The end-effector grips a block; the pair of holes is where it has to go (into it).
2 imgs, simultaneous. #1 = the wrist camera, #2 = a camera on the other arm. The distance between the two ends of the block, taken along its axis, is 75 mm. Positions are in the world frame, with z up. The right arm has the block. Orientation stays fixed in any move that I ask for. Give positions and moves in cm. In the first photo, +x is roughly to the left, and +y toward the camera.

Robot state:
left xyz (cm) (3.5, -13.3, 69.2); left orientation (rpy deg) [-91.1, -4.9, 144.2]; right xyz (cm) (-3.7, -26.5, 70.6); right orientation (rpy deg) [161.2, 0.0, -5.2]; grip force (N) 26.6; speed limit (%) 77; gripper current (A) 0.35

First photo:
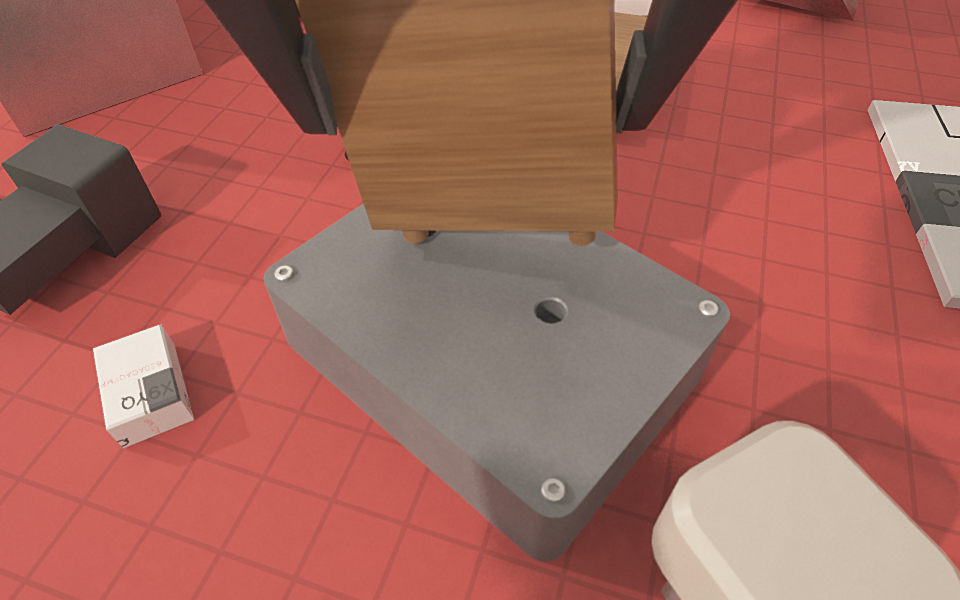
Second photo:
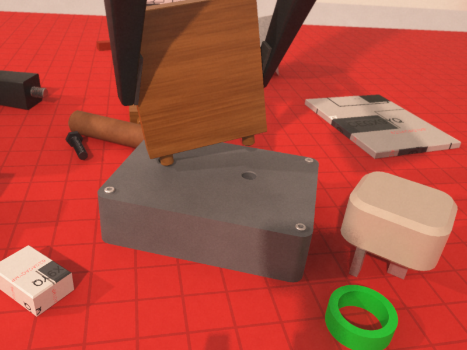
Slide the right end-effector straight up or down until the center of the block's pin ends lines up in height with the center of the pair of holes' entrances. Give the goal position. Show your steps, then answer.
Now at (-3.7, -26.5, 70.6)
Move by (0.0, 0.0, -0.5)
x: -3.7 + 0.0 = -3.7
y: -26.5 + 0.0 = -26.5
z: 70.6 - 0.5 = 70.1
Answer: (-3.7, -26.5, 70.1)

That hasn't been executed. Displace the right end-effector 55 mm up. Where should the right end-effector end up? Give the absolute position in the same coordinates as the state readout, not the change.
(-3.7, -26.5, 76.1)

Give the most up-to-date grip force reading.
26.6 N
